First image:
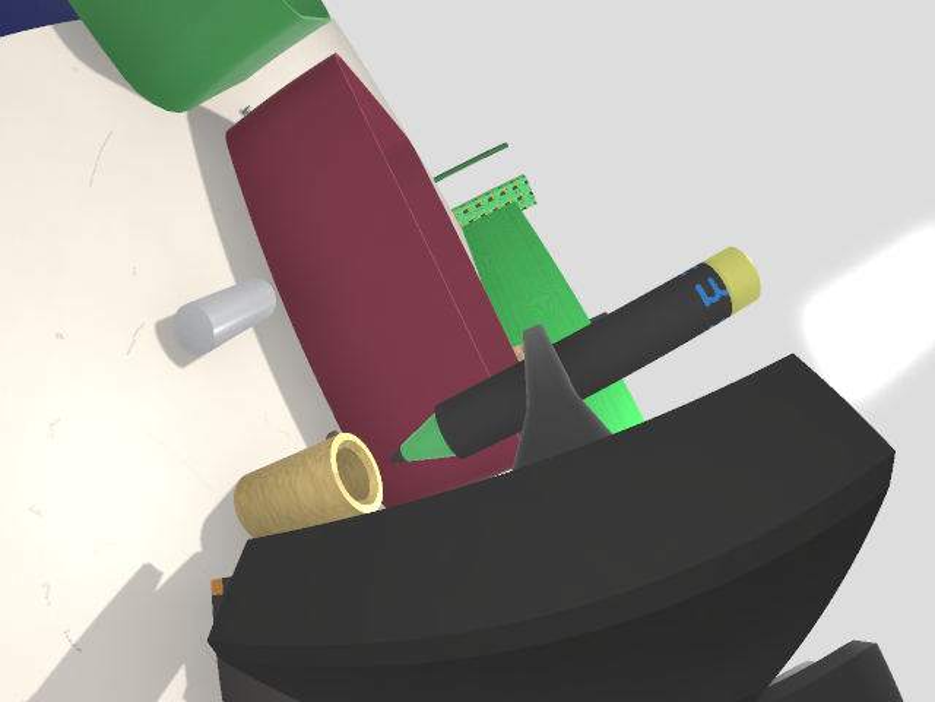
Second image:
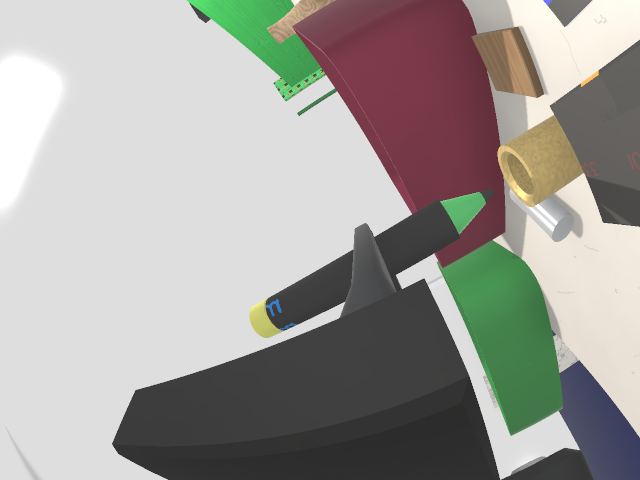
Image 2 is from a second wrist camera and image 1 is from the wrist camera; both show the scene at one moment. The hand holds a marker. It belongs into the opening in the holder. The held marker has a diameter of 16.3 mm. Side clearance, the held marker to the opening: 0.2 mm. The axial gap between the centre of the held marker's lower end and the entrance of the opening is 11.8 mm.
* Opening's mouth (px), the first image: (358, 472)
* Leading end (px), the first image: (391, 460)
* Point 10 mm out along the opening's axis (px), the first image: (385, 461)
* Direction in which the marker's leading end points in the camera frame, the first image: [-0.87, 0.47, 0.18]
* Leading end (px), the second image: (492, 191)
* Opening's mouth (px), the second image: (517, 176)
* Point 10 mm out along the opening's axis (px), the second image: (496, 189)
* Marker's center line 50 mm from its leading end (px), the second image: (378, 259)
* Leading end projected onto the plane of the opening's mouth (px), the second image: (517, 176)
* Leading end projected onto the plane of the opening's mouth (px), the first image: (358, 472)
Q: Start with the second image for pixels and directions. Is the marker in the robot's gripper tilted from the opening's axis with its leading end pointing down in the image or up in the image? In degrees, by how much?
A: Up, 1.3 deg
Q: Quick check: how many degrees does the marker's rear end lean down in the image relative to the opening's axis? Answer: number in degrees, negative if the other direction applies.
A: 1.3
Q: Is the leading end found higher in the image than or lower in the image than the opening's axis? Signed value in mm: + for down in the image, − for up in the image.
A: -0.1
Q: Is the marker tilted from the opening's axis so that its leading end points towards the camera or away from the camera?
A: Towards
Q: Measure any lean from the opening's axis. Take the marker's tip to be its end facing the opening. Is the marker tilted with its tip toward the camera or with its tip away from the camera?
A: It's tilted 3.0° with its tip toward the camera.
